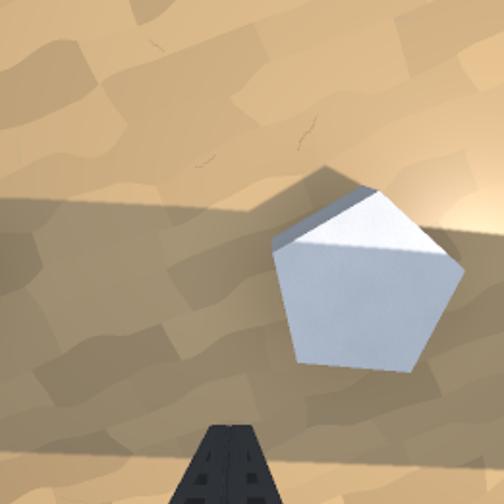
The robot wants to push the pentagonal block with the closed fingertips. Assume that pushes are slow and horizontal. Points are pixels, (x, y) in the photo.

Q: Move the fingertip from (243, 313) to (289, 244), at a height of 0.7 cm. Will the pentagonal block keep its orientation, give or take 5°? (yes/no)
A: no
